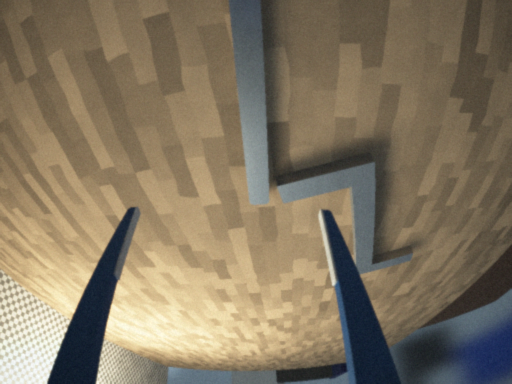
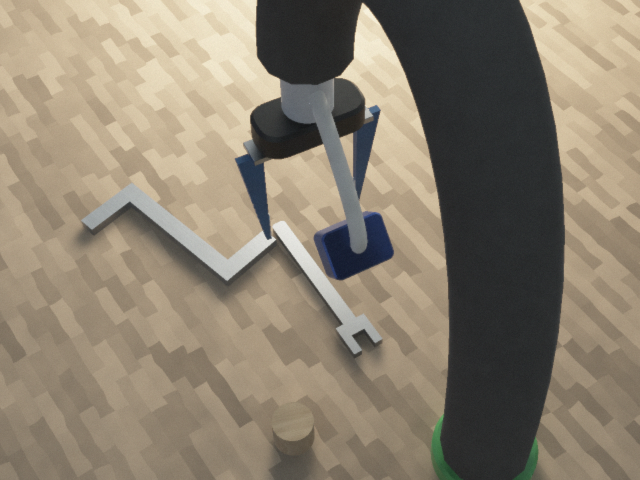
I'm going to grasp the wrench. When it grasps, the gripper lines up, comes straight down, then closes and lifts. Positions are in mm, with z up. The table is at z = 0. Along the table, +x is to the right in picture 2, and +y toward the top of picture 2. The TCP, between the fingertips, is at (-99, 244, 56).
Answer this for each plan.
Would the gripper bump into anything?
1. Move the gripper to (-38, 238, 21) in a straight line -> No.
